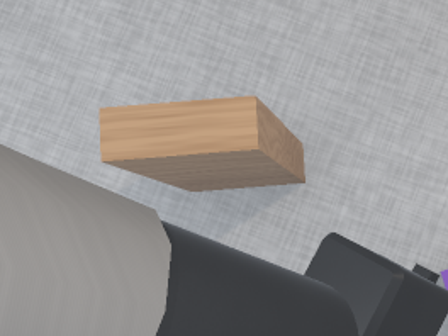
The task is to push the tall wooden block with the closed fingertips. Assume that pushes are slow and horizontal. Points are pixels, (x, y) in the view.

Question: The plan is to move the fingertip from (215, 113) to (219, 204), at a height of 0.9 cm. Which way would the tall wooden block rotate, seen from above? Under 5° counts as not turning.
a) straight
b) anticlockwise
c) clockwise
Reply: b

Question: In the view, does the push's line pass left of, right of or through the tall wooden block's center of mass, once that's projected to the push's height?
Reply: Left of it

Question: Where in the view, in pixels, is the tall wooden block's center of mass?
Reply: (218, 151)
